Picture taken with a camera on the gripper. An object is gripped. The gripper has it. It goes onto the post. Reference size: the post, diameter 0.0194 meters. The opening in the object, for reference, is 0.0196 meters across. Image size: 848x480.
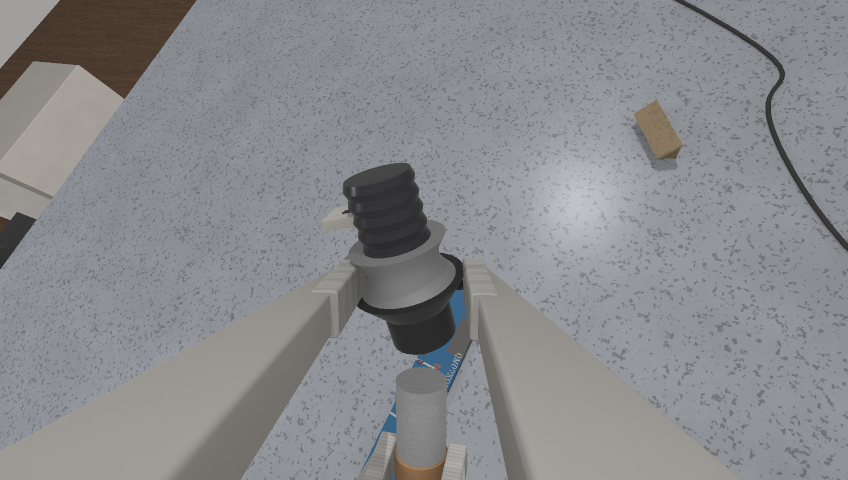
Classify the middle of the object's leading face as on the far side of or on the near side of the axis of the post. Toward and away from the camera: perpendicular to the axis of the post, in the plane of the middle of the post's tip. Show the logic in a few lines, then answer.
Leading end at (424, 332), post at (421, 379)
Gap along the axis ≈ 19.6 mm
Pushed straight on, it lands at (424, 382)
Its miss has a component of 2.4 px to the near side
Scale that way ≈ 1.41 px/mm
Offset = 2.4 / 1.41 = 1.7 mm
Final answer: Near side
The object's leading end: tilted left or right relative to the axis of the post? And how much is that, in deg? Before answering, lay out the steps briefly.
Leading end at (424, 332)
50 mm back along its center line: (386, 208)
If it were straight, that would be at (424, 197)
The difference has a component of 36.7 px left
At about 2.99 px/mm, that's 36.7 / 2.99 = 12.3 mm
Its rear end leans asin(12.3 / 50) = 14° that way, so its leading end points right
Final answer: Right, 14°
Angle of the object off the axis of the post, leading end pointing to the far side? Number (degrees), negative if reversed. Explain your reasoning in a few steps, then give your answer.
If it were straight, the object would be seen about 66° from end-on
It's seen about 54° from end-on
Its rear end leans 66 - 54 = 12° to the near side, so its leading end points to the far side
Final answer: 12
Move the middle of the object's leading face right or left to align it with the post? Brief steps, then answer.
Leading end at (424, 332), post at (421, 379)
Gap along the axis ≈ 19.6 mm
Pushed straight on, it lands at (424, 382)
Its miss has a component of 2.7 px right
Scale that way ≈ 2.65 px/mm
Offset = 2.7 / 2.65 = 1.0 mm
Final answer: Left
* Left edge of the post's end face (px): (396, 379)
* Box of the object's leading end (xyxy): [393, 313, 455, 355]
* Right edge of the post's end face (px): (446, 379)
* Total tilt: 19°
